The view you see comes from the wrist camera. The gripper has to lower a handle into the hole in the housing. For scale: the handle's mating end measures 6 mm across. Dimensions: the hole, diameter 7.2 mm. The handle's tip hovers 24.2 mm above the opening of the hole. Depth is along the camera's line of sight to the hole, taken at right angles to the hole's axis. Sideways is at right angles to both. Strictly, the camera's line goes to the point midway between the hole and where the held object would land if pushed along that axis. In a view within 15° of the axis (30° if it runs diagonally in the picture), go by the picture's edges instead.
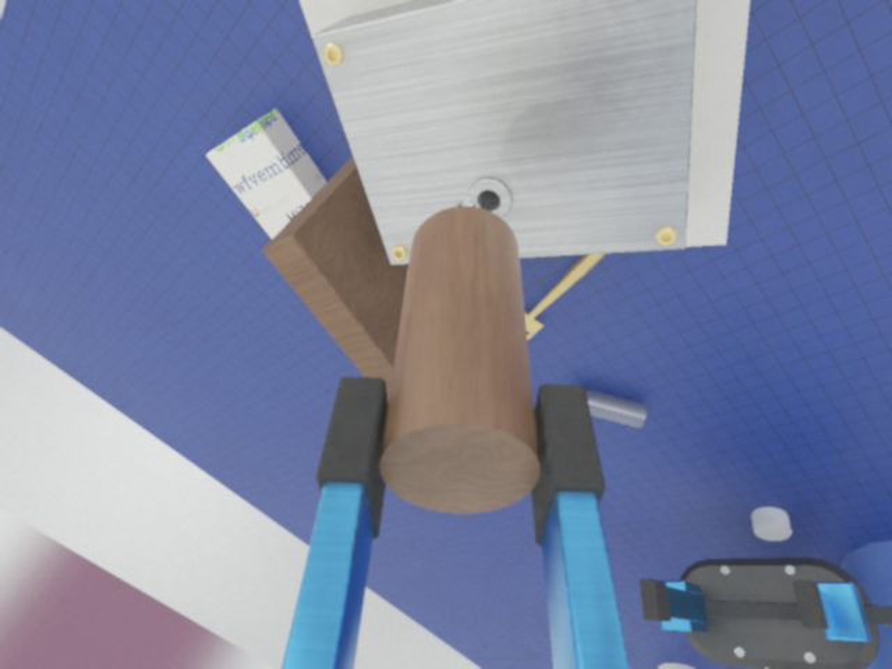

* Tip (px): (465, 208)
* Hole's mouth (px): (488, 201)
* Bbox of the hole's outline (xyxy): [477, 190, 500, 211]
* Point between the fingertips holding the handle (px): (460, 414)
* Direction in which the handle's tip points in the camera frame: [0.04, -0.68, 0.74]
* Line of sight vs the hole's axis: 30 degrees
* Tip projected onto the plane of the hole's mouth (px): (485, 168)
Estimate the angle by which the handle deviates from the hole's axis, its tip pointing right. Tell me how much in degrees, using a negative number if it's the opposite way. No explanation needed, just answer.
-13
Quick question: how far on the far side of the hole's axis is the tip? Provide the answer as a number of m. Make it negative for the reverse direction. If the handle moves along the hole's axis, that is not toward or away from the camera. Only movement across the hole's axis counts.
-0.0091
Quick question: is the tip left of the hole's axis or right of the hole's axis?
Left
